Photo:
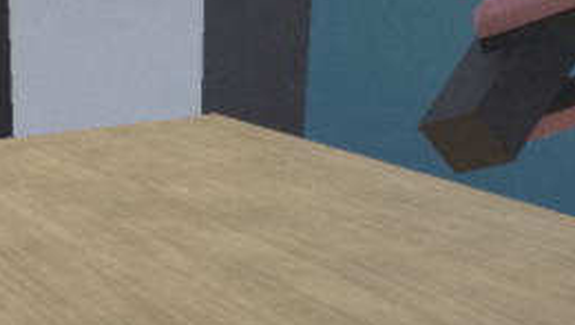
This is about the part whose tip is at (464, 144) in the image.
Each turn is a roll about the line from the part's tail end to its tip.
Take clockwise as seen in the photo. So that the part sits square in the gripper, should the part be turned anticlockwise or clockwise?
clockwise

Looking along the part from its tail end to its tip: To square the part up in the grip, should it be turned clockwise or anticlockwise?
anticlockwise
